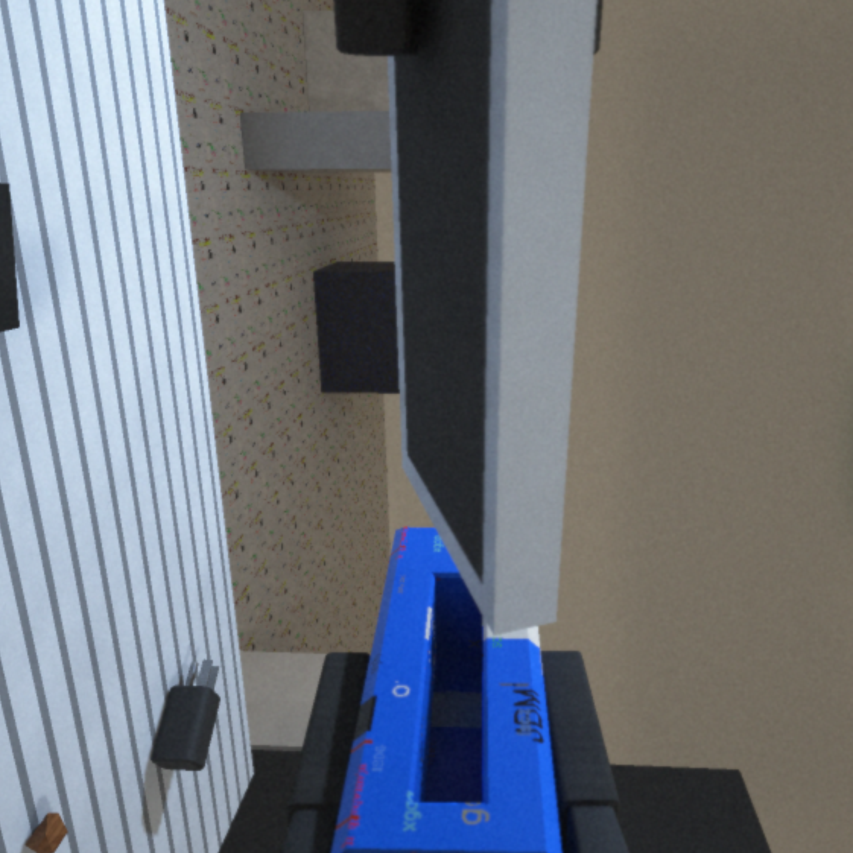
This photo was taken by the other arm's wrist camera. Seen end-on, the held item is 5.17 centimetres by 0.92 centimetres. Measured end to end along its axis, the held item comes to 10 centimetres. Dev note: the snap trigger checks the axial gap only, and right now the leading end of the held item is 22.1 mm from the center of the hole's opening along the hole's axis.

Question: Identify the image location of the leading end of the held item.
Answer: (466, 531)
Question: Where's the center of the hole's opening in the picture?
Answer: (454, 665)
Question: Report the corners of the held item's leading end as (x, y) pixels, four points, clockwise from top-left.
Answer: (402, 468), (447, 461), (556, 622), (493, 636)
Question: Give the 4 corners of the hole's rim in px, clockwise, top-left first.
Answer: (434, 574), (483, 575), (483, 800), (412, 798)
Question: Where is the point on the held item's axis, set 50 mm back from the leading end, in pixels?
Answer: (467, 224)
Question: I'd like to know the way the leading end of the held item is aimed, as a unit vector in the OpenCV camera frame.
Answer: [0.00, 0.91, 0.41]
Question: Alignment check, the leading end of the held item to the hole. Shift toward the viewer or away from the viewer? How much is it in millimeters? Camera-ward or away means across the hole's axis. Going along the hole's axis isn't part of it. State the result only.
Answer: Toward, 7 mm
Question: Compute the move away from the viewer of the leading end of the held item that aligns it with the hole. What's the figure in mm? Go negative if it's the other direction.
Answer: -7
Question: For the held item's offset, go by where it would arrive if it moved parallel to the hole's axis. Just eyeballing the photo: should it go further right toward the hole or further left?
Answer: It should go further left.
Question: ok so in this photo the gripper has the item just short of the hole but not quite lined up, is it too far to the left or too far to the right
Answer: too far to the right
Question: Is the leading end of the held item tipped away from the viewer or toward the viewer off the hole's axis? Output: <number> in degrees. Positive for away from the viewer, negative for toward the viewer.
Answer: 0
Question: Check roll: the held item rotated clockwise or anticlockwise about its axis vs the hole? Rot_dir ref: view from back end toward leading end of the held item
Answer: Anticlockwise
